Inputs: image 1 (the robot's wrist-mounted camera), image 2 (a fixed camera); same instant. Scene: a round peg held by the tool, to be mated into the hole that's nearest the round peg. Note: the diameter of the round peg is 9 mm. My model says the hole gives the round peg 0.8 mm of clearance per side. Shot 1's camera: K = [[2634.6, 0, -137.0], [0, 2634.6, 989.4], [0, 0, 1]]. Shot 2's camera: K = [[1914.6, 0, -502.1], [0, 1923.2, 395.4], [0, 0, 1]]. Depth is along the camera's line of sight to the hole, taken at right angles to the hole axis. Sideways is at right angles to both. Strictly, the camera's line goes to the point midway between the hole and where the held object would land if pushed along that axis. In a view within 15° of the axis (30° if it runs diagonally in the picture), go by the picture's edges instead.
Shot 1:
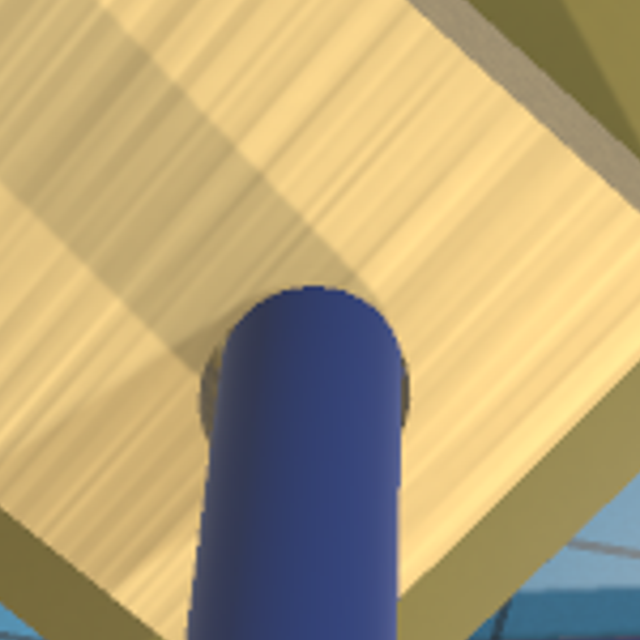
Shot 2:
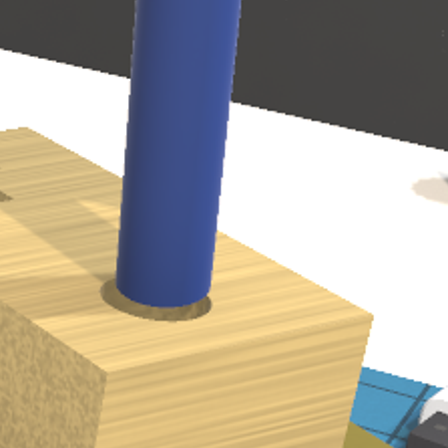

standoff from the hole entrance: 0.9 mm
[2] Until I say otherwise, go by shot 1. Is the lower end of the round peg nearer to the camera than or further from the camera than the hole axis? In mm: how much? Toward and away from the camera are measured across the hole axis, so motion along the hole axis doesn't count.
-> nearer, 1.8 mm
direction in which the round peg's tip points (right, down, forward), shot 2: [0.12, 0.82, 0.56]
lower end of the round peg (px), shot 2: (162, 283)
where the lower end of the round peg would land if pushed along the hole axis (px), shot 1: (310, 364)
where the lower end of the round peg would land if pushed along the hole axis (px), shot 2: (161, 291)
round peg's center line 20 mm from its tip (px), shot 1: (295, 578)
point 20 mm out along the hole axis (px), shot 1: (316, 548)
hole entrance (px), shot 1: (304, 399)
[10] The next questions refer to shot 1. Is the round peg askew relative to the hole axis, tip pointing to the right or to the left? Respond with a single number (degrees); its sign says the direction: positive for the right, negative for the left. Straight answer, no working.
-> +4
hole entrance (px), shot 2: (155, 297)
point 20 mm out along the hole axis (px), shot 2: (190, 104)
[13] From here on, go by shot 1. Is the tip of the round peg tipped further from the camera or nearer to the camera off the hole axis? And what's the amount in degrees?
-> nearer, 8°
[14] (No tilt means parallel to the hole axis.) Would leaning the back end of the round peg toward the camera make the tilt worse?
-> No
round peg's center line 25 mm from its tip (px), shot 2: (183, 51)
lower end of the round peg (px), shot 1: (310, 370)
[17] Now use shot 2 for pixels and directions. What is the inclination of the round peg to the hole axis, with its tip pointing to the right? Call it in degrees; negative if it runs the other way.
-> +4
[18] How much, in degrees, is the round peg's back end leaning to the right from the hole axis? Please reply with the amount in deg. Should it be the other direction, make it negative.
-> -4
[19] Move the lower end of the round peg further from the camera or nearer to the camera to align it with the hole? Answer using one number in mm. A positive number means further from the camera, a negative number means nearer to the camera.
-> -1.8
